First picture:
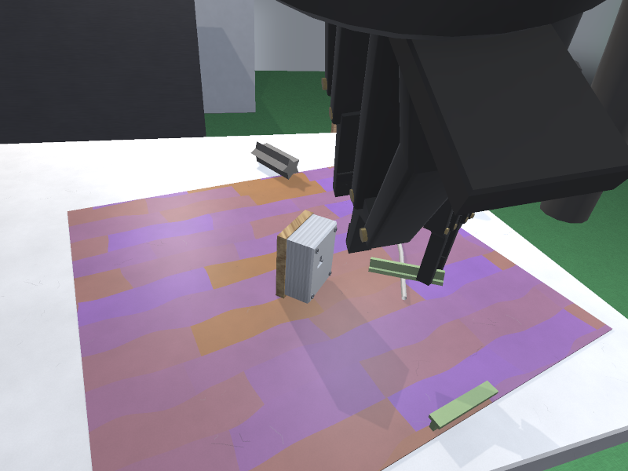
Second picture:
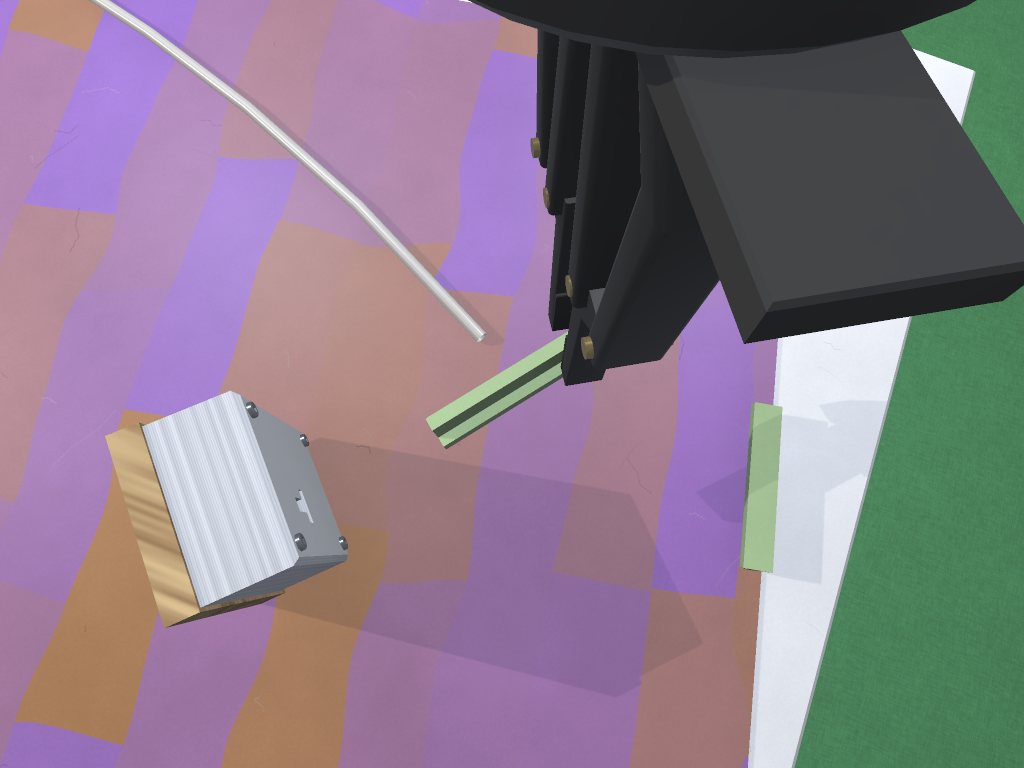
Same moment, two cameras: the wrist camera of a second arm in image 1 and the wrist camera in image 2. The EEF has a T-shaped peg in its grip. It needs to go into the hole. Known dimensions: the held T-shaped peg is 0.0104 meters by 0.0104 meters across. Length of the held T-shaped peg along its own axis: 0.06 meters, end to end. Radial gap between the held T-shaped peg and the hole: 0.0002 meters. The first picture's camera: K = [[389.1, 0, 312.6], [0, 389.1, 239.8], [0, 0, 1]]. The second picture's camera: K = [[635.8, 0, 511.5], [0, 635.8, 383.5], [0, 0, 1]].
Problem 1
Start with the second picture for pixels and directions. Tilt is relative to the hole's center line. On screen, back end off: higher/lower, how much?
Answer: Higher, 8°
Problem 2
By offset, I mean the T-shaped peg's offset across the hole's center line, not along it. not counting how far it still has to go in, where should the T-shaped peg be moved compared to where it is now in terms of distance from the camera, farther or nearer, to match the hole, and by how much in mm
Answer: farther, 13 mm
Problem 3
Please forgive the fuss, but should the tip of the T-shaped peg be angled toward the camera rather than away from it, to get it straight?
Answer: Yes
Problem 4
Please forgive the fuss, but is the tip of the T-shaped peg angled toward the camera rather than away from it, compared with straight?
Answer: No
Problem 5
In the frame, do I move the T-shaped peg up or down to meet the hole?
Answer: down
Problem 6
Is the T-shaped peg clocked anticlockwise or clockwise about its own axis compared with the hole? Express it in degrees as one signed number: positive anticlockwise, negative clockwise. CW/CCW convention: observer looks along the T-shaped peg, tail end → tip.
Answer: -10
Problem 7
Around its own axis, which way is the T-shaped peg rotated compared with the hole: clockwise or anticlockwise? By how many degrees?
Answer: 10 degrees clockwise
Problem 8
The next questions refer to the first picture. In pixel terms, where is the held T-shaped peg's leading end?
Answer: (370, 263)
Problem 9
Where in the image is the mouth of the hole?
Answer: (320, 260)
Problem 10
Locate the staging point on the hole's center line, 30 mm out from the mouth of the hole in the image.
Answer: (351, 272)
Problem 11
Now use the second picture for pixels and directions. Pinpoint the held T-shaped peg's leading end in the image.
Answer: (433, 430)
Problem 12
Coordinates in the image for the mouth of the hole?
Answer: (302, 505)
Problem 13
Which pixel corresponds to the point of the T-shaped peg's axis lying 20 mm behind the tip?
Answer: (493, 393)
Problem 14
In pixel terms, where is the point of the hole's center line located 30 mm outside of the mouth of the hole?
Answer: (397, 463)
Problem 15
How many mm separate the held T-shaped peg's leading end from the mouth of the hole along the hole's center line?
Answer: 44 mm
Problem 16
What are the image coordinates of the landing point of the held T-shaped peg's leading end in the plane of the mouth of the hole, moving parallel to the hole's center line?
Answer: (285, 494)
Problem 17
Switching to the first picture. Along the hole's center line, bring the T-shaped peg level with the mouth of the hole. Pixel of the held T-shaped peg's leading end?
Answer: (323, 247)
